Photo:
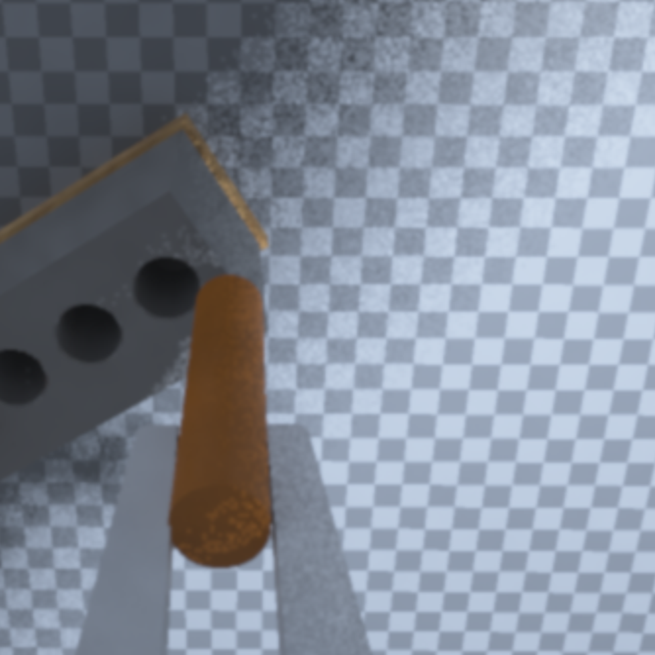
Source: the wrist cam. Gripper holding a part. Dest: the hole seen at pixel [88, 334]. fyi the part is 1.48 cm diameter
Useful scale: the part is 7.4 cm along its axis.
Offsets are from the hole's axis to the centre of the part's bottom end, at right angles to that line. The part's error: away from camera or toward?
Toward the camera.

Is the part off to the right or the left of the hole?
It's off to the right.

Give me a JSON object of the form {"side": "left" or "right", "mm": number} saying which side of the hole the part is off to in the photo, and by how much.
{"side": "right", "mm": 30.8}

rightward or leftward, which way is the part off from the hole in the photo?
rightward
